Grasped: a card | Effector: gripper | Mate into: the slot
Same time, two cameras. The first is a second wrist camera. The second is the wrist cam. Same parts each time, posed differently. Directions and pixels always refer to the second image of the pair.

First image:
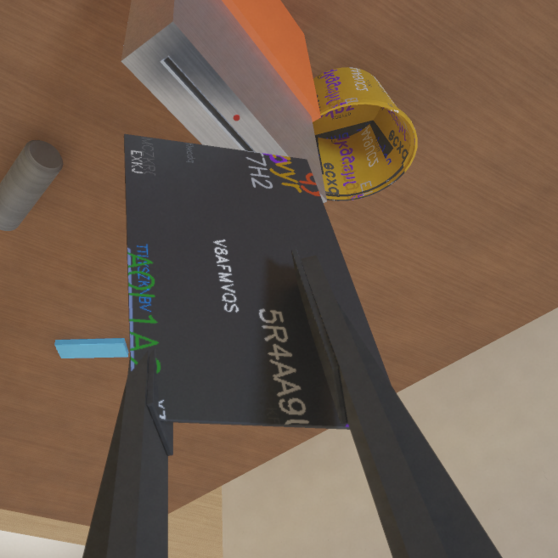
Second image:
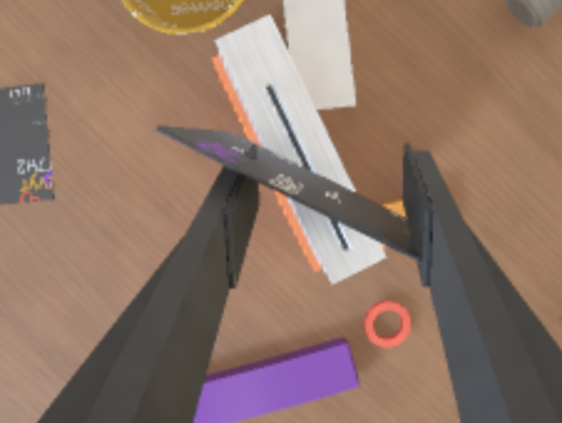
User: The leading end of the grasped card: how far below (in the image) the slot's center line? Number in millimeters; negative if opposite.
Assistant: 2
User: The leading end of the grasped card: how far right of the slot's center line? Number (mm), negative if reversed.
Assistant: 2
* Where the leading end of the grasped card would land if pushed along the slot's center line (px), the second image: x=314, y=174
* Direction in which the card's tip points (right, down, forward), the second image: [0.02, -0.01, 1.00]
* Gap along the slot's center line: 12 mm

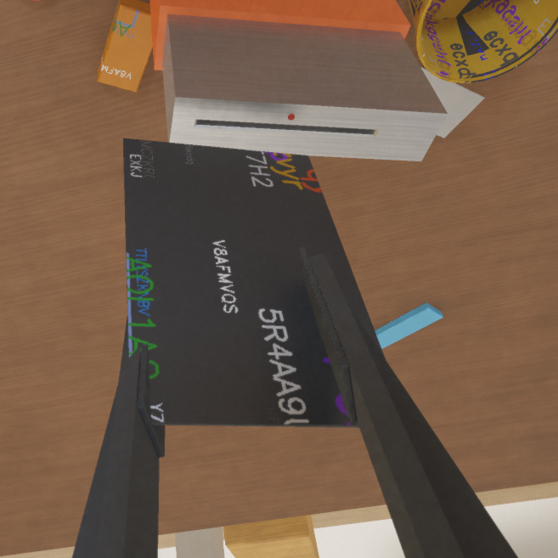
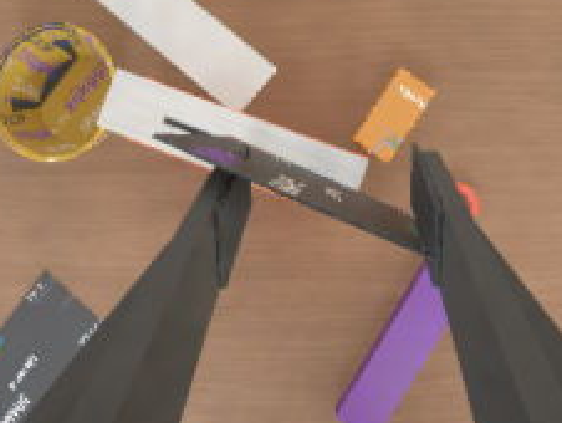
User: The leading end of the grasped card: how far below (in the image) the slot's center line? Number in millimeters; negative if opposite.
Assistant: 7
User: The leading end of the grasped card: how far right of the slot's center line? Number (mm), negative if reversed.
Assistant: 21
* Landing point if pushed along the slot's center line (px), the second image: x=318, y=175
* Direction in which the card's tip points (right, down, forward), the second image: [0.02, -0.01, 1.00]
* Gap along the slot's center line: 10 mm

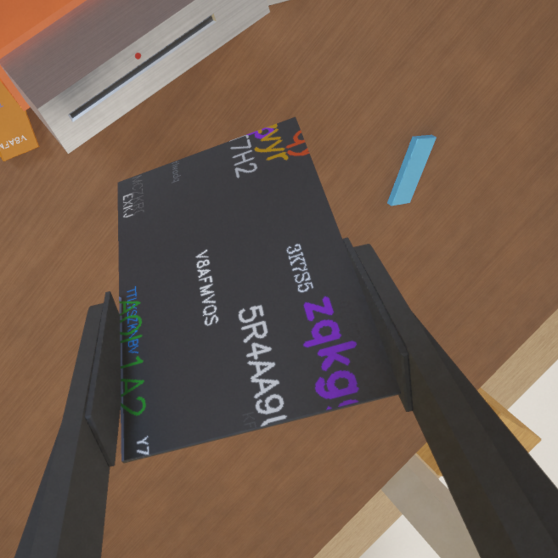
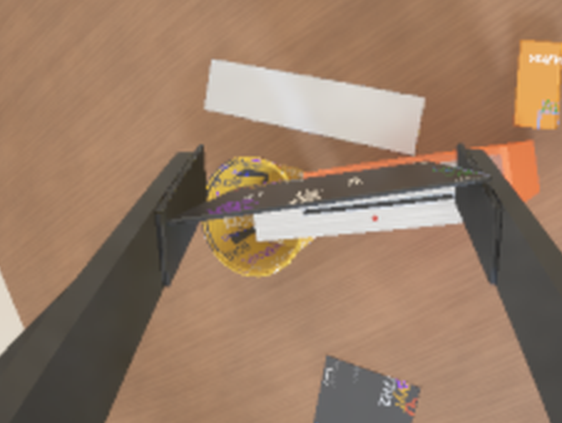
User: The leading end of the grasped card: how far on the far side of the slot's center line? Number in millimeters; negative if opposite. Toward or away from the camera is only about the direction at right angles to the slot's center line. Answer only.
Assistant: -6
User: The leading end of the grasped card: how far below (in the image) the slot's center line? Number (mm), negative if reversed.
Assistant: -12
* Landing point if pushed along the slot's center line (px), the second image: x=379, y=166
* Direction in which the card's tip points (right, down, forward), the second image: [0.02, -0.01, 1.00]
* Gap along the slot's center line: 36 mm
